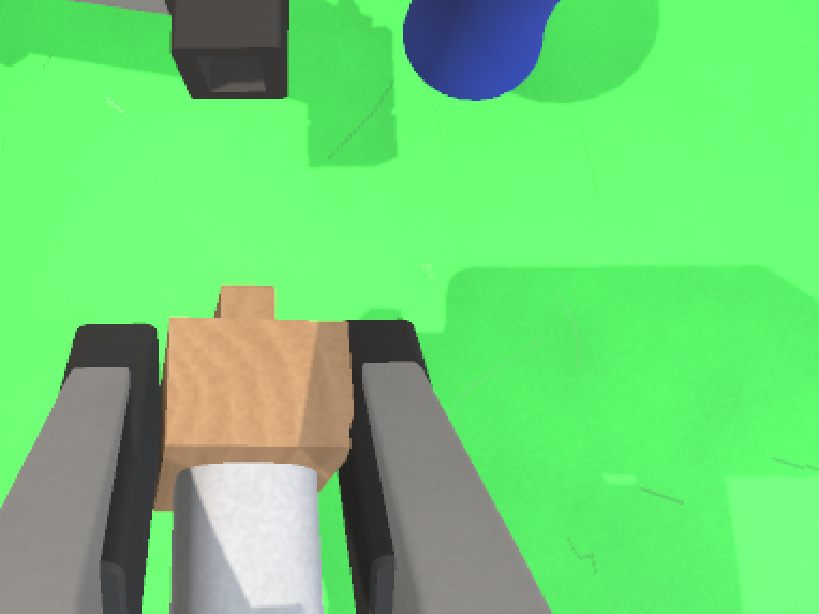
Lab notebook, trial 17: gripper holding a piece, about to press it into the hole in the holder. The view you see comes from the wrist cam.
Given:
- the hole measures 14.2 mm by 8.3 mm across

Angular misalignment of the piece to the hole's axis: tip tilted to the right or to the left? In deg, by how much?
Left, 1°
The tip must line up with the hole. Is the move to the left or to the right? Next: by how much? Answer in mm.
Left, 1.9 mm
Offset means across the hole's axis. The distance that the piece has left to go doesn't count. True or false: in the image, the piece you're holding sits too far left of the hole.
False
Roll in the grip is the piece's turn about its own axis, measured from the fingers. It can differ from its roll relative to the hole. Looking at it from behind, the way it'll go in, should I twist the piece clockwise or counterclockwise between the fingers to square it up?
counterclockwise
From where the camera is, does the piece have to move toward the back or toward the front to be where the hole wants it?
back
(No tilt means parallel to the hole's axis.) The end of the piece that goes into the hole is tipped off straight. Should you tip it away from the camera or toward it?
toward
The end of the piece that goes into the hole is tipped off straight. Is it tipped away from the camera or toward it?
away
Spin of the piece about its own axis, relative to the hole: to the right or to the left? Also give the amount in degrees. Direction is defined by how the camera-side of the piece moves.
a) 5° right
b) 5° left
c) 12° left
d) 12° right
d
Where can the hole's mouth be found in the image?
[232, 75]
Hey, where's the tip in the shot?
[242, 303]
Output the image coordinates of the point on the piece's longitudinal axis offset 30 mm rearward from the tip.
[244, 567]
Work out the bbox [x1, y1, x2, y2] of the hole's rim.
[196, 56, 266, 92]
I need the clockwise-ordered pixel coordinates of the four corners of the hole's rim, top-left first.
[196, 57], [258, 56], [266, 91], [209, 92]
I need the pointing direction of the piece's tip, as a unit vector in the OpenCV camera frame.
[-0.02, -0.84, 0.55]
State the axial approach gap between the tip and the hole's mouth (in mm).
31.8 mm
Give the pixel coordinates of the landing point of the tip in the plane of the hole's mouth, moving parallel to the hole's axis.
[247, 64]
